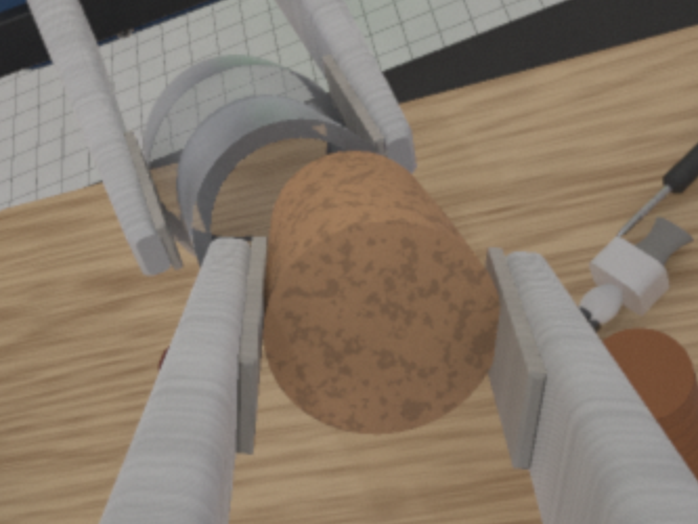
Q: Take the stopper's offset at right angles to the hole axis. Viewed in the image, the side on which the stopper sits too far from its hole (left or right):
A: Right
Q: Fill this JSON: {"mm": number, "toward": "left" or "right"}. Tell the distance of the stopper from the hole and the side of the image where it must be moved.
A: {"mm": 7.8, "toward": "left"}
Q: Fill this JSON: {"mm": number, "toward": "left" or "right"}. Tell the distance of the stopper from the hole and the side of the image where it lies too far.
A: {"mm": 7.8, "toward": "right"}
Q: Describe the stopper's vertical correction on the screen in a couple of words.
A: Move it down
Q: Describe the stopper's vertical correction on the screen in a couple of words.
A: Move it down
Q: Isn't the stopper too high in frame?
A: Yes
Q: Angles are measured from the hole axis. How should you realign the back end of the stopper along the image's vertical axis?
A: Tilt it up
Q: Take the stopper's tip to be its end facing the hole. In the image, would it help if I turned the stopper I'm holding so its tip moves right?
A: No
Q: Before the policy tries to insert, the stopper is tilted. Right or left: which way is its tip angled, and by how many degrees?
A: Right, 6 degrees
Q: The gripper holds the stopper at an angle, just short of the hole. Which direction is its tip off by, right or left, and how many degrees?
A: Right, 6 degrees
